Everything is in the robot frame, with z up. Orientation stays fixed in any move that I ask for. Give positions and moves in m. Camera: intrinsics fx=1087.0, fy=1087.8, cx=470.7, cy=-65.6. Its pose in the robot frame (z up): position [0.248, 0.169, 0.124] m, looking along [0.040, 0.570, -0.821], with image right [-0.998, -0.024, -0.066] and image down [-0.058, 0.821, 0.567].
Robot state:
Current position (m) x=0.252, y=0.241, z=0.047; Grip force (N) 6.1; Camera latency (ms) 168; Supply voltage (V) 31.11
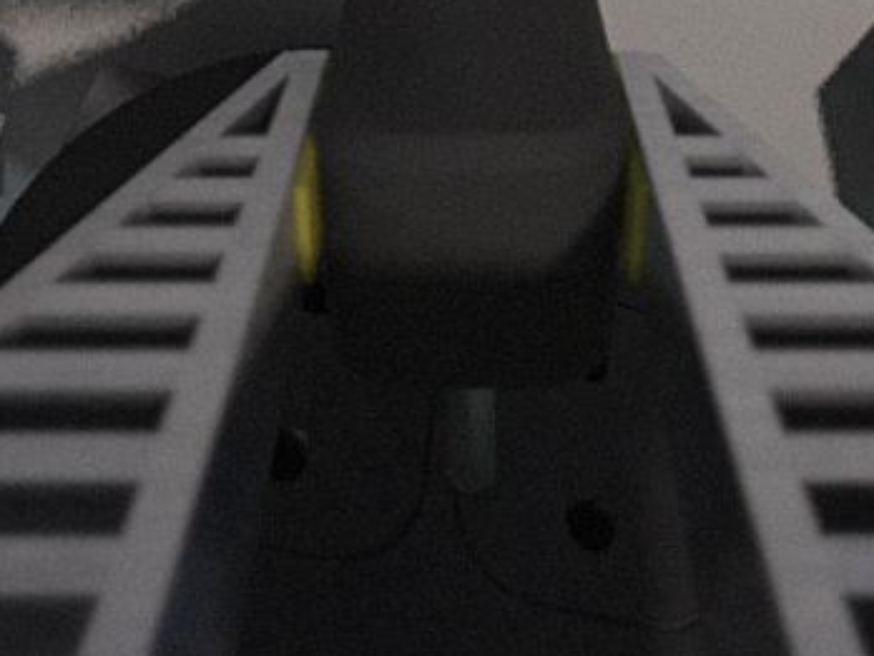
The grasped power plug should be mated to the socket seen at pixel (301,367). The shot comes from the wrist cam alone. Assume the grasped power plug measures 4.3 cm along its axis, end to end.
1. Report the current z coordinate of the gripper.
0.047 m
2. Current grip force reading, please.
6.1 N
